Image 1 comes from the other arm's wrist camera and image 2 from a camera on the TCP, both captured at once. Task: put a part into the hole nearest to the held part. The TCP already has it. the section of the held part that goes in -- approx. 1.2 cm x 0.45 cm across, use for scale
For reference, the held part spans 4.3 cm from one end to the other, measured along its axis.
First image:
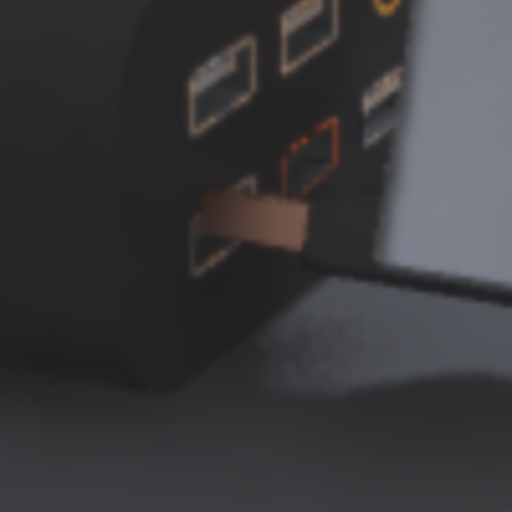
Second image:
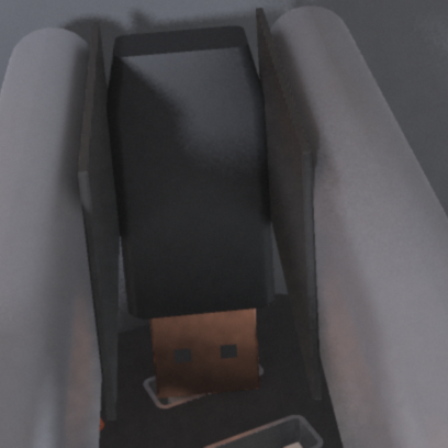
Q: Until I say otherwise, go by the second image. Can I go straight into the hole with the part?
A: Not yet. Turn the part 20.7° counterclockwise, as seen from its rear end. Move the part 1.3 mm farther from the camera. Then guide it straight in.

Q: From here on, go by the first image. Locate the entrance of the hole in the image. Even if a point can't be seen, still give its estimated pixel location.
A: [223, 225]

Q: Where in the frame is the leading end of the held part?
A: [224, 212]

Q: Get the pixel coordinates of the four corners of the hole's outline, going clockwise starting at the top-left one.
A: [193, 222], [251, 180], [251, 228], [194, 271]

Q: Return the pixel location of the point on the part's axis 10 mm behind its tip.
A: [318, 227]

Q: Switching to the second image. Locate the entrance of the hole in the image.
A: [203, 377]

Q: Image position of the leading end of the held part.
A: [207, 382]

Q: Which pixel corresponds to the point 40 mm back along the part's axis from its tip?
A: [182, 68]

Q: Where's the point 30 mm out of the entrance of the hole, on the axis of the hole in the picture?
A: [184, 149]

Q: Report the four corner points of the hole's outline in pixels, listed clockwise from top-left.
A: [146, 382], [241, 350], [260, 372], [162, 406]

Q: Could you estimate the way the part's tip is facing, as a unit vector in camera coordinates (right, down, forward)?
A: [0.06, 0.94, 0.34]

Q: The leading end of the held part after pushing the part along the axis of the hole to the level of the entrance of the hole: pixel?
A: [208, 383]

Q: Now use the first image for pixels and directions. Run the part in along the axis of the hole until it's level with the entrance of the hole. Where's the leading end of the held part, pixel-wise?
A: [223, 212]

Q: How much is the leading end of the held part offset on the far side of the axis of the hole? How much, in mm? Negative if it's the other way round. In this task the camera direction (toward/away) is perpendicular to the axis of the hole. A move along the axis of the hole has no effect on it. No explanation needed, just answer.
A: -0.5

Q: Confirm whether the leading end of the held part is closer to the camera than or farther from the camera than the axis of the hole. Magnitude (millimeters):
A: Closer, 0.5 mm
